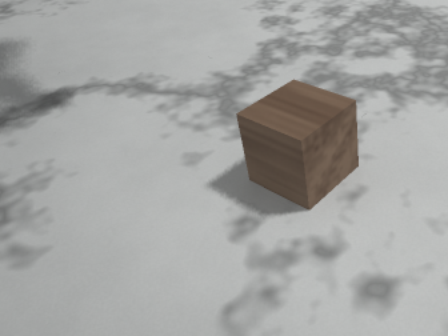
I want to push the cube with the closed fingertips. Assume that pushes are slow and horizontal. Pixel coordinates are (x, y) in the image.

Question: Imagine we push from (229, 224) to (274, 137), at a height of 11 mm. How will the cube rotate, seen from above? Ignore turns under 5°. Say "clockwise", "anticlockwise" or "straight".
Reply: clockwise
